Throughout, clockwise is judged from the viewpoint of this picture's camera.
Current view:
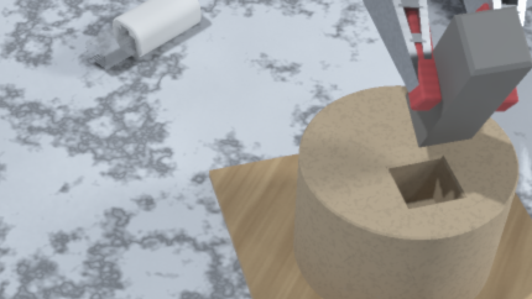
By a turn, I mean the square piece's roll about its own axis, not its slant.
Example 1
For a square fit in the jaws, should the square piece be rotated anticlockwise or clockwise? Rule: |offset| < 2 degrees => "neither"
Clockwise
